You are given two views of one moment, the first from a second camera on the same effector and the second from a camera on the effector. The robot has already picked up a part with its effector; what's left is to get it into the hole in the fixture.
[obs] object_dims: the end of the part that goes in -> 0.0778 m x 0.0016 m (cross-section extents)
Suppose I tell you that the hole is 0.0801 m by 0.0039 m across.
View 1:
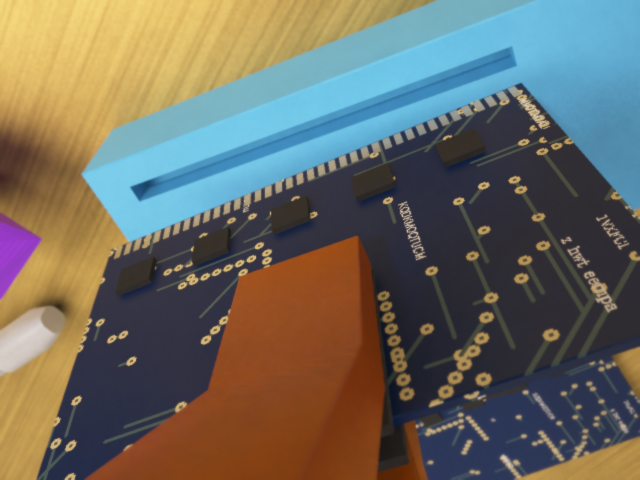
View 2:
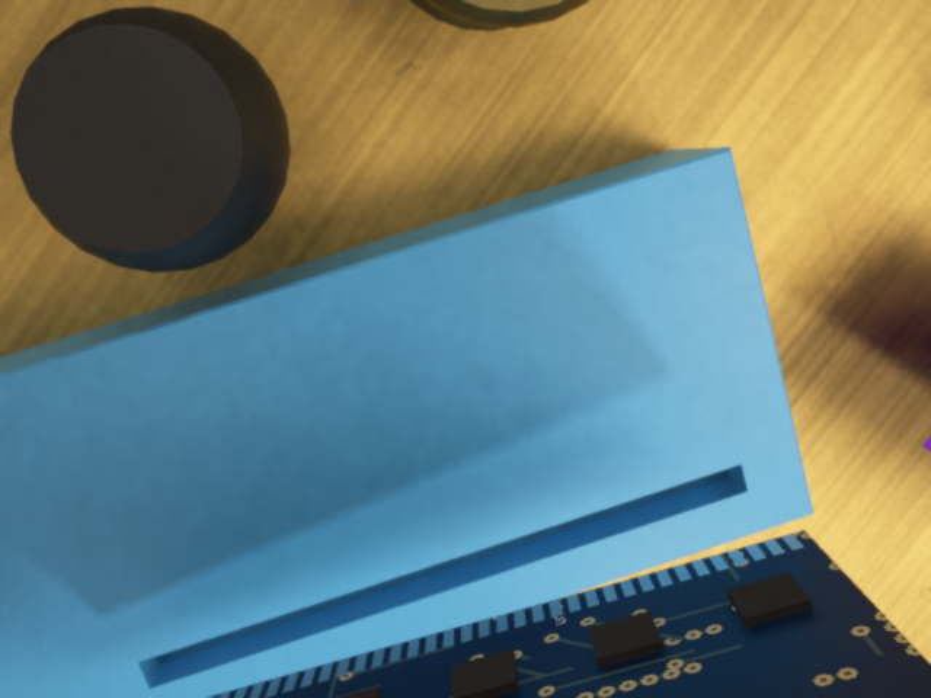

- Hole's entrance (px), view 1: [309, 130]
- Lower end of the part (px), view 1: [306, 174]
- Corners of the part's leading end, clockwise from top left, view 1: [119, 245], [510, 86], [512, 94], [124, 252]
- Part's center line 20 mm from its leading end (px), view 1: [313, 239]
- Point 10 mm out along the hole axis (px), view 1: [306, 154]
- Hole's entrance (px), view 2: [449, 575]
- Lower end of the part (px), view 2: [460, 632]
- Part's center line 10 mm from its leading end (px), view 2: [459, 680]
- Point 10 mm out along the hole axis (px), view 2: [457, 612]
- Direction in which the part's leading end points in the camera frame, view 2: [0.00, -0.19, 0.98]
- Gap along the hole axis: 16 mm
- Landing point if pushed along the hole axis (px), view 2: [447, 570]
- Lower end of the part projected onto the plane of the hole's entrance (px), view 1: [310, 133]

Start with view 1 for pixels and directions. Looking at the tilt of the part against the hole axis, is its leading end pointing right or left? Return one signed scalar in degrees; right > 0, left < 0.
-7

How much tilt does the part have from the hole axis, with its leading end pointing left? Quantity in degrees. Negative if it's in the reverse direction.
+7

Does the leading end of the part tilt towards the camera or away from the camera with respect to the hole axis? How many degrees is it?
Away, 1 degree

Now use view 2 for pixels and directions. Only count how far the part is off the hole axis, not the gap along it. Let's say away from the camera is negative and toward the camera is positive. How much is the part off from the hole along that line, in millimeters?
+1 mm
